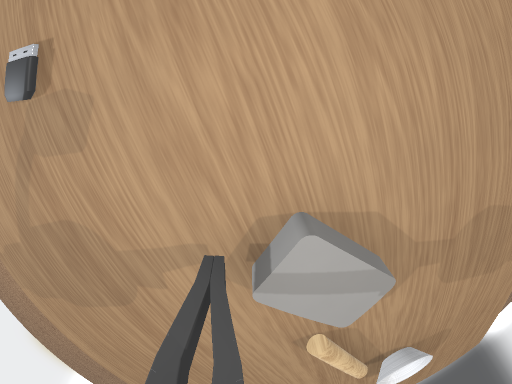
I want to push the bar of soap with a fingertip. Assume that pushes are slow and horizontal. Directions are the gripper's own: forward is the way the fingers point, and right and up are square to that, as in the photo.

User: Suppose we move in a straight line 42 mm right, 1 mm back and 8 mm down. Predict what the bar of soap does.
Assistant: It slides along with almost no turn.

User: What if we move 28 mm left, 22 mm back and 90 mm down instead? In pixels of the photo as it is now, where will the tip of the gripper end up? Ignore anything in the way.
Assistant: [190, 354]

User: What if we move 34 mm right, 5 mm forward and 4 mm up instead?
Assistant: [272, 255]
